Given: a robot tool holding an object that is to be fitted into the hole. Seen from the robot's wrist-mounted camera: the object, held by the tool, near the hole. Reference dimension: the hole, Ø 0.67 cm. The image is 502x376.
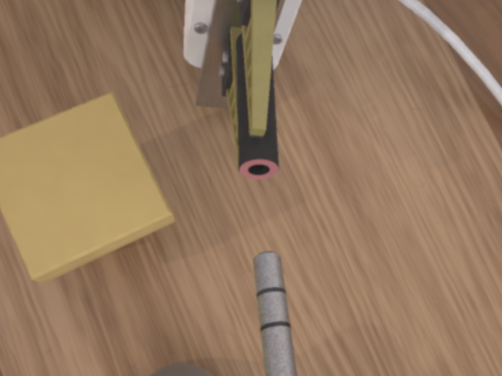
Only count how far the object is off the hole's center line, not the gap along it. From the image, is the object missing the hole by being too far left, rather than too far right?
No
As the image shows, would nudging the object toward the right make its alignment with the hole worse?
Yes
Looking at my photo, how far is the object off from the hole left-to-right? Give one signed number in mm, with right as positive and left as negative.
+1.0 mm
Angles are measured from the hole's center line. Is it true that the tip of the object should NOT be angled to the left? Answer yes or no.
yes
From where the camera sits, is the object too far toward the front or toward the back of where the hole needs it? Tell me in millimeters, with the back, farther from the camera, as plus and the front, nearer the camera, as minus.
-29.5 mm
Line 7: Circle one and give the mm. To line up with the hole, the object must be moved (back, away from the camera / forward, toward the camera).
Back, away from the camera, 29.5 mm
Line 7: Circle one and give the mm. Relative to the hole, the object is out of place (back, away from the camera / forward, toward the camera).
Forward, toward the camera, 29.5 mm
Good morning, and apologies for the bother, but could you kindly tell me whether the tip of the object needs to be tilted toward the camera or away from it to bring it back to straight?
Toward
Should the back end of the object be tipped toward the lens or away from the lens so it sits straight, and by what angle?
Away from the lens, 4°
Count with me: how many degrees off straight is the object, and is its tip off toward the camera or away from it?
4 degrees, away from the camera.
